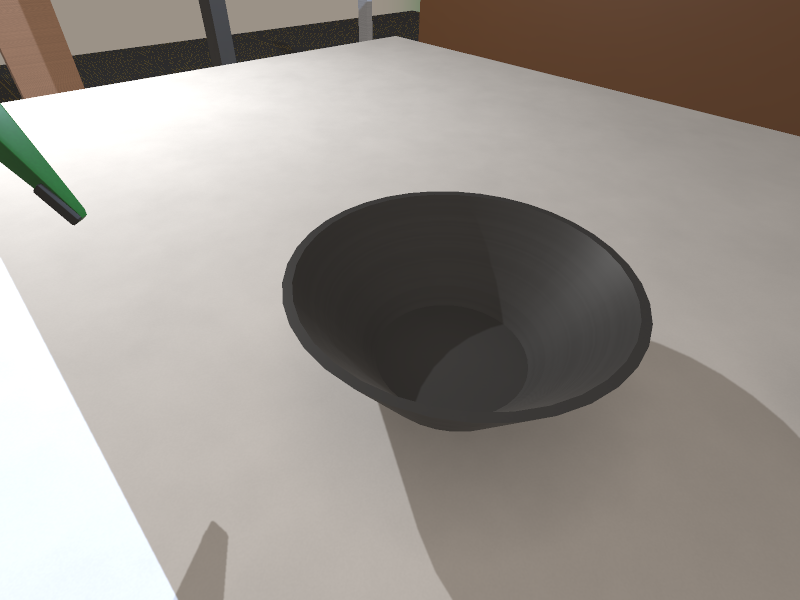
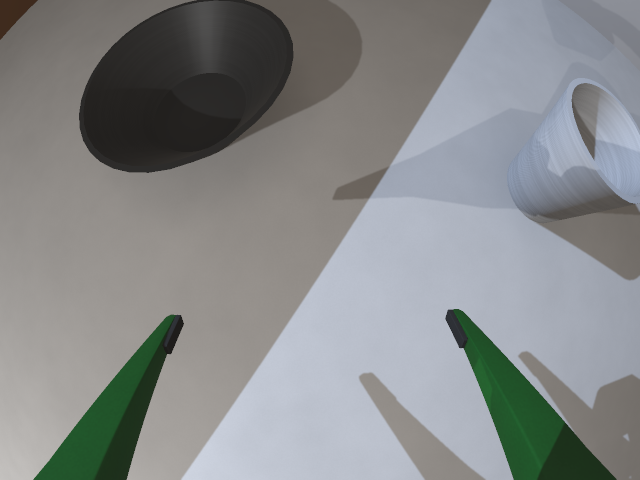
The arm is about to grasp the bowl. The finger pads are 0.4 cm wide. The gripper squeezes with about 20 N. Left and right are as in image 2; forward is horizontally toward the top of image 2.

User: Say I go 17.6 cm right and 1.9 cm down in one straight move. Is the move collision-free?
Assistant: Yes.
